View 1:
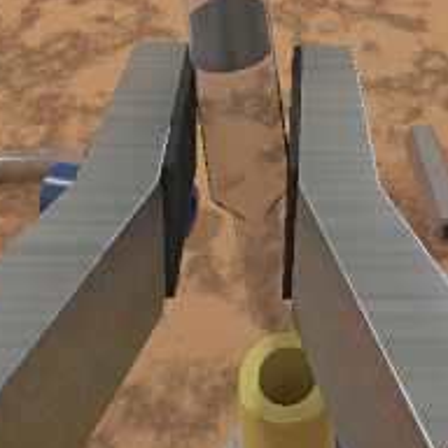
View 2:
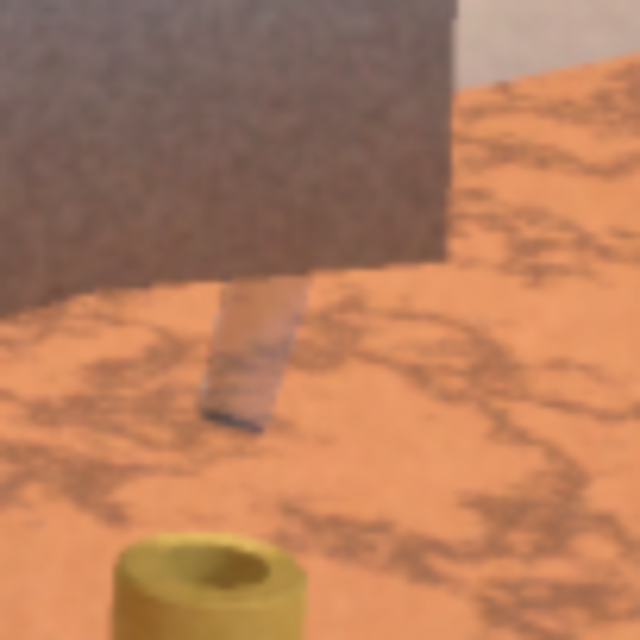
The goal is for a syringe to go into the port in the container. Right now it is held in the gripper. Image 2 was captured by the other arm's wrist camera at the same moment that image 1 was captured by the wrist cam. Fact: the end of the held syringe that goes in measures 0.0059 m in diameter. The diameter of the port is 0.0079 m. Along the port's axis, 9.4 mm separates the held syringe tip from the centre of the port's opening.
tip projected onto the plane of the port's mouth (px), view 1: [270, 369]
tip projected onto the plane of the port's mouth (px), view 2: [219, 553]
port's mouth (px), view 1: [287, 375]
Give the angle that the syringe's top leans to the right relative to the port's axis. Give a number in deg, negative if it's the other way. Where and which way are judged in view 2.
10
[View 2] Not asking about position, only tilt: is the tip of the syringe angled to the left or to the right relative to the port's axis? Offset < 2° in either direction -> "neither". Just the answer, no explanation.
left
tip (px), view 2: [230, 421]
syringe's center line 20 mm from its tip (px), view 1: [249, 171]
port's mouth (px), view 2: [211, 565]
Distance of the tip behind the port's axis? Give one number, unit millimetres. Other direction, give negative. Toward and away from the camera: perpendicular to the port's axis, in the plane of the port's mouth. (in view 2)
2
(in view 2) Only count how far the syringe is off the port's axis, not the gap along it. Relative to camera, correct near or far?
Near
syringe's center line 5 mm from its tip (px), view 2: [249, 349]
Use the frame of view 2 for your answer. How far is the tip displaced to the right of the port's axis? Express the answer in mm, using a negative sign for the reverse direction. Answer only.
0
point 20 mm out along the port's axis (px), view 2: [237, 277]
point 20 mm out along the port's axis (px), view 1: [285, 256]
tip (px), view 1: [269, 315]
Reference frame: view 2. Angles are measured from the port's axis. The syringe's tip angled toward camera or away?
toward
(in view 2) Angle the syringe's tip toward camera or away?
away
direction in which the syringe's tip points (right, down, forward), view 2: [-0.24, 0.96, 0.14]
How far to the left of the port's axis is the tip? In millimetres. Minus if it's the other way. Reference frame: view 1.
2
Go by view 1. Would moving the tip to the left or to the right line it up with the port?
right
